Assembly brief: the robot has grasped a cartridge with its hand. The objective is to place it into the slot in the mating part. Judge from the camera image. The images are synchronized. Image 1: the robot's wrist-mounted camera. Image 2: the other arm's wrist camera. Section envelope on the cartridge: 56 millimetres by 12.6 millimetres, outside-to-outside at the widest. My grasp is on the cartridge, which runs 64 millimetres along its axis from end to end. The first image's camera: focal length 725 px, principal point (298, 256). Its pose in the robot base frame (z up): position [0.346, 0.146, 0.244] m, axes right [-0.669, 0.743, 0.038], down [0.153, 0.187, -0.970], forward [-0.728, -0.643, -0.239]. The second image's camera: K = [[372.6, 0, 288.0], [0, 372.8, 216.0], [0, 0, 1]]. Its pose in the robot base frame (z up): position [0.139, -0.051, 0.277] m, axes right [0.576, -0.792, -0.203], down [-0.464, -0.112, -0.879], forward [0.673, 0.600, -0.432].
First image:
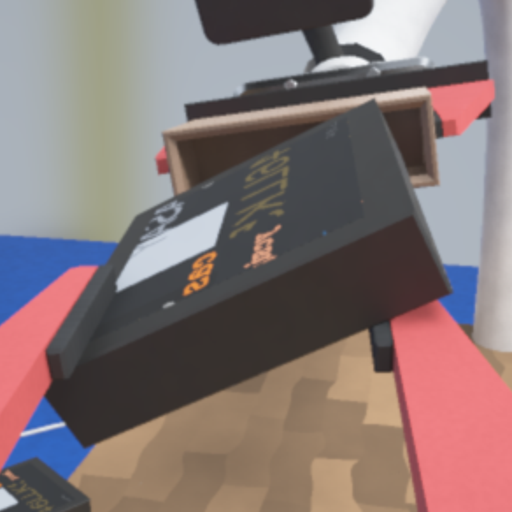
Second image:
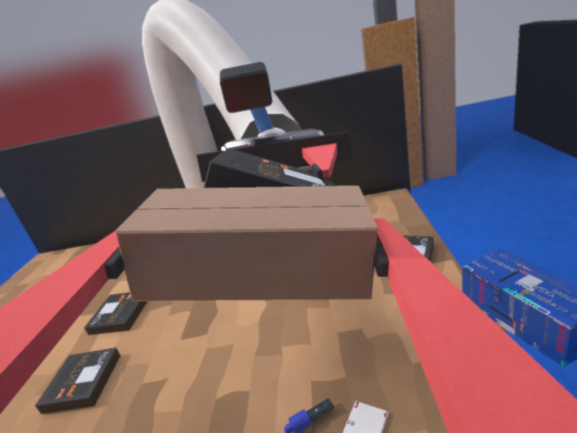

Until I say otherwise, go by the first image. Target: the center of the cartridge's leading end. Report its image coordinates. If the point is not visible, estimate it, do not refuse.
(265, 184)

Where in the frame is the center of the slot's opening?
(298, 158)

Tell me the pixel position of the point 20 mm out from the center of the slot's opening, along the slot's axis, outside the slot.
(287, 171)

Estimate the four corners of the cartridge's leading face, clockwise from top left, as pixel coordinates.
(139, 215), (373, 100), (396, 151), (167, 259)

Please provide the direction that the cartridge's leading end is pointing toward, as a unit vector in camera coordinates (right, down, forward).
[0.02, -0.41, 0.91]

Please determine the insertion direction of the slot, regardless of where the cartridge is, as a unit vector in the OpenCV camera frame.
[0.12, -0.27, 0.96]

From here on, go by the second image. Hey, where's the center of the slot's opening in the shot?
(259, 217)

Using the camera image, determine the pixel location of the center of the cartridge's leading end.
(276, 196)

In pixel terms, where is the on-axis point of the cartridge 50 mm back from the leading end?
(274, 177)

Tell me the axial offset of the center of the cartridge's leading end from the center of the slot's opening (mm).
22.7 mm

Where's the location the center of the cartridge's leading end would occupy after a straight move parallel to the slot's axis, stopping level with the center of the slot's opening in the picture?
(273, 221)

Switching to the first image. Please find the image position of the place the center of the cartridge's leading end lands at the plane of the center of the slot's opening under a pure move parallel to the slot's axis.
(280, 167)

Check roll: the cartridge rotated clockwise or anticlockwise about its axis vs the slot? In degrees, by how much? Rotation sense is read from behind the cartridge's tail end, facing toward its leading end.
anticlockwise, 18°

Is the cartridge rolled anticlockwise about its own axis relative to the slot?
yes

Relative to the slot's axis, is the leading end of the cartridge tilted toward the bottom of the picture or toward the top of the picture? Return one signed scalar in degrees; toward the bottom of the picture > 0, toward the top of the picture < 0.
-8

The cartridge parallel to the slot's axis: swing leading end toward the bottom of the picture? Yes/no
yes

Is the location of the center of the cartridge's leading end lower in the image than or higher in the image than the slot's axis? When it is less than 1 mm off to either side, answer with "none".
lower

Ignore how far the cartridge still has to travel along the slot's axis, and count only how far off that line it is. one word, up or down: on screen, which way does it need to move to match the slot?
up

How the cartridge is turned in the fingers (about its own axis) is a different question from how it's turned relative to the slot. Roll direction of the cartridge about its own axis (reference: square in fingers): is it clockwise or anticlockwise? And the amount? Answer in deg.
anticlockwise, 25°

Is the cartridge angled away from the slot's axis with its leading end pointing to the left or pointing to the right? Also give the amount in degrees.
left, 6°

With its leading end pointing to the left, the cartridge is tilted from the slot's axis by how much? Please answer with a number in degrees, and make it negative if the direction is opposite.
6
